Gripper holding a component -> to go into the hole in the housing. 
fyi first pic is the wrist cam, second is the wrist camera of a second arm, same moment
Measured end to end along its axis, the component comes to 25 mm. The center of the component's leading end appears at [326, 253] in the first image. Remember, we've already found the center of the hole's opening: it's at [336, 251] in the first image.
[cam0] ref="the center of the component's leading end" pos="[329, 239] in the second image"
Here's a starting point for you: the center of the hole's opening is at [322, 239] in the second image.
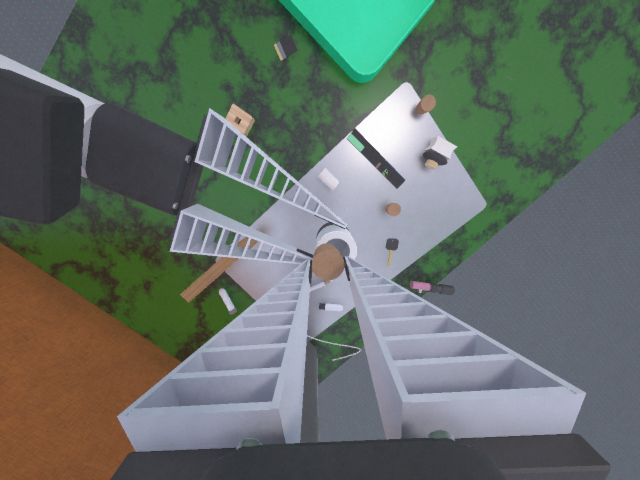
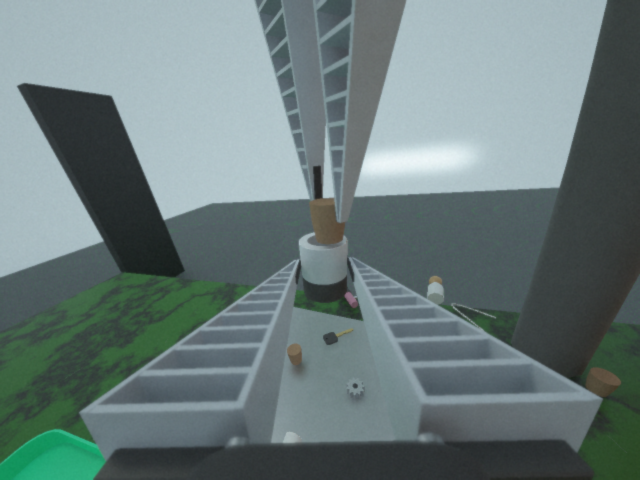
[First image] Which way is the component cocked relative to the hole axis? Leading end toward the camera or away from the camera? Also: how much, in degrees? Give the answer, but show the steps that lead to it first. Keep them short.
If it were straight, the component would be seen about 19° from end-on
It's seen about 19° from end-on
Its rear end leans 19 - 19 = 0°
So: 0°
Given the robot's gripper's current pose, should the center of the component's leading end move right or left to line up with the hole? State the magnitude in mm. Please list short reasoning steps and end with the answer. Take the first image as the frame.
Leading end at [326, 253], hole at [336, 251]
Gap along the axis ≈ 2.8 mm
Pushed straight in, it lands at [326, 252]
Its miss has a component of 10.4 px left
Scale that way ≈ 1.26 px/mm
Offset = 10.4 / 1.26 = 8.3 mm
So: 8.3 mm right
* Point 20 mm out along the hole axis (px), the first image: [338, 260]
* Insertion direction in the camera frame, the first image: [0.02, -0.32, 0.95]
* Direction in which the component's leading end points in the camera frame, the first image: [-0.02, -0.31, 0.95]
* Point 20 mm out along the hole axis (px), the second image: [321, 211]
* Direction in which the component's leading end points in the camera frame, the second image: [0.08, 0.91, 0.41]
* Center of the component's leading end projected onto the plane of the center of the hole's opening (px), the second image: [329, 243]
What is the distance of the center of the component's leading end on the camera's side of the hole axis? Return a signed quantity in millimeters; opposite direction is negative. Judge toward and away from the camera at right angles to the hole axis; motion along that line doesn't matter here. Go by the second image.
6.9
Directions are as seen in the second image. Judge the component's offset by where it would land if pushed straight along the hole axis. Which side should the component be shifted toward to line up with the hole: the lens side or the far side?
the far side
